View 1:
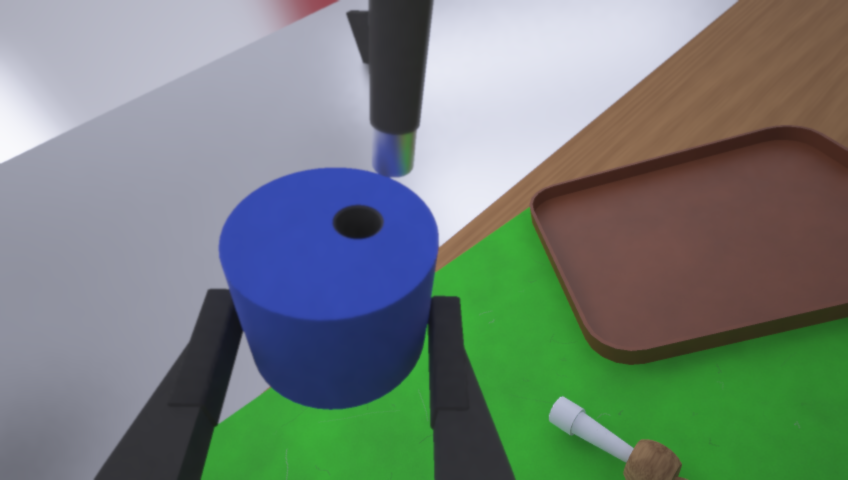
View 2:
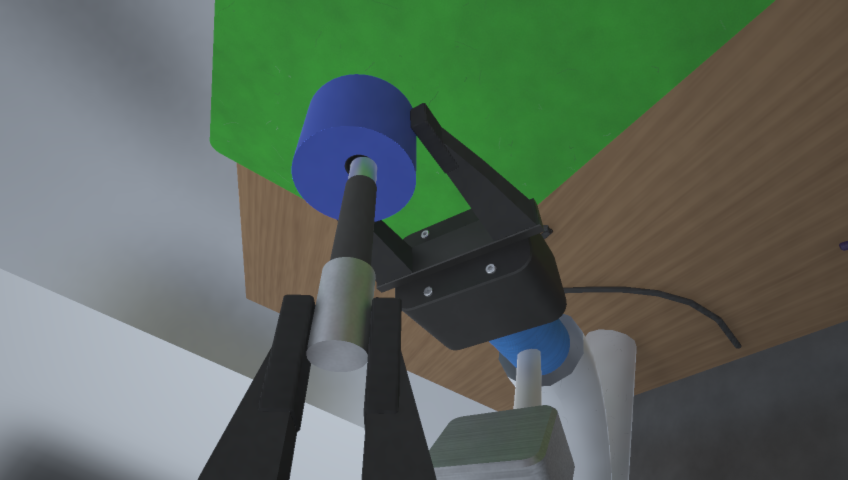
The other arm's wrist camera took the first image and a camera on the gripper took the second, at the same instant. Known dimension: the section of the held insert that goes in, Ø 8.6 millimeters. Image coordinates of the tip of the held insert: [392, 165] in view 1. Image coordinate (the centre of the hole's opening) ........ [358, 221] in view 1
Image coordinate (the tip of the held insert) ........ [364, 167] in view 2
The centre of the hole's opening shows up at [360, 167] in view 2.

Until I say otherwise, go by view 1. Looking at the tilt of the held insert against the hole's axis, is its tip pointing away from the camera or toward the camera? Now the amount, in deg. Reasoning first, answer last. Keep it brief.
If it were straight, the held insert would be seen about 54° from end-on
It's seen about 55° from end-on
Its rear end leans 55 - 54 = 1° away from the camera, so its tip points toward the camera
Answer: 1° toward
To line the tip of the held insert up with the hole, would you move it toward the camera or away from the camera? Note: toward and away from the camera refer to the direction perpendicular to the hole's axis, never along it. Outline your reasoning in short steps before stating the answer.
View 1: tip at [392, 165], hole at [358, 221]
View 2: tip at [364, 167], hole at [360, 167]
Let g be the gap along the axis, d the offset away from view 1's camera, and s the offset to the right in view 1
s ≈ 7.1 mm
In view 1 it looks 11.3 mm out along the axis: 0.73 g + 0.68 d - 0.03 s = 11.3
In view 2 it looks -0.2 mm out along the axis: 0.62 g - 0.55 d - 0.56 s = -0.2
Solving: g = 10.8 mm, d = 5.3 mm
Answer: Toward
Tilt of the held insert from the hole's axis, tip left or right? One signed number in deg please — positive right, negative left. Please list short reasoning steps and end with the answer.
Tip at [392, 165]
30 mm back along its center line: [400, 11]
If it were straight, that would be at [399, 12]
The difference has a component of 1.6 px right
At about 6.23 px/mm, that's 1.6 / 6.23 = 0.3 mm
Its rear end leans asin(0.3 / 30) = 1° that way, so its tip points left
Answer: -1
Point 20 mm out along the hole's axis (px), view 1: [356, 140]
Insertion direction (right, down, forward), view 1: [-0.08, 0.70, 0.70]
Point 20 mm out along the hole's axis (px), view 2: [354, 205]
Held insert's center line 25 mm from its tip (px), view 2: [356, 220]
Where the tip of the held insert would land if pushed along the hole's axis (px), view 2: [366, 147]
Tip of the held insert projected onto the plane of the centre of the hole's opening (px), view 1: [391, 205]
